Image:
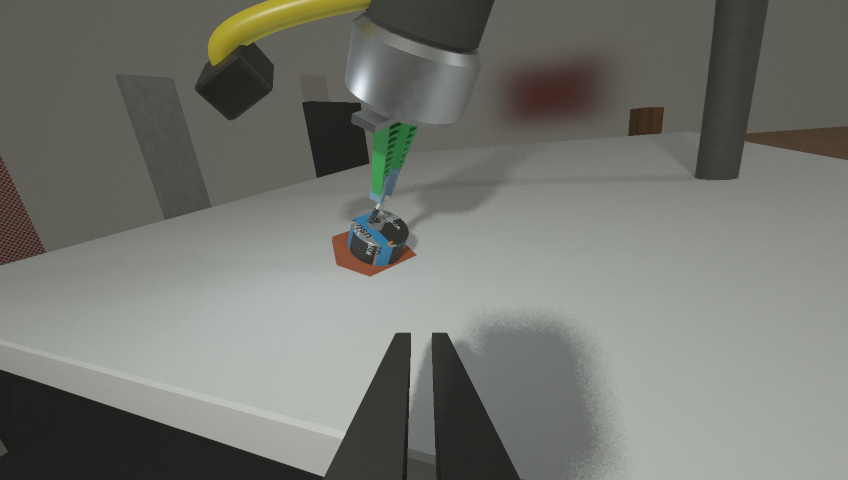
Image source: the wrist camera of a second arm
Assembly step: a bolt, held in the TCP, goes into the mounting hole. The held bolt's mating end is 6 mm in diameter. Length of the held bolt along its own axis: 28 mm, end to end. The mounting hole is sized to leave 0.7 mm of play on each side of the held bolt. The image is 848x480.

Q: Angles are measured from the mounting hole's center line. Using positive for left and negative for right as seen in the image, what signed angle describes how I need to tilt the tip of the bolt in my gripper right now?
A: -14.6°

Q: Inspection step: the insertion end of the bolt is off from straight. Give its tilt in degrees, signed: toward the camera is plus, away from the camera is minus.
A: 32.2°

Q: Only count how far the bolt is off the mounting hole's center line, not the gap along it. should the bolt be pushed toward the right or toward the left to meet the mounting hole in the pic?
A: toward the right

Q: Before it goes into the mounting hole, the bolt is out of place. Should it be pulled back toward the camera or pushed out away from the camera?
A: Pushed out
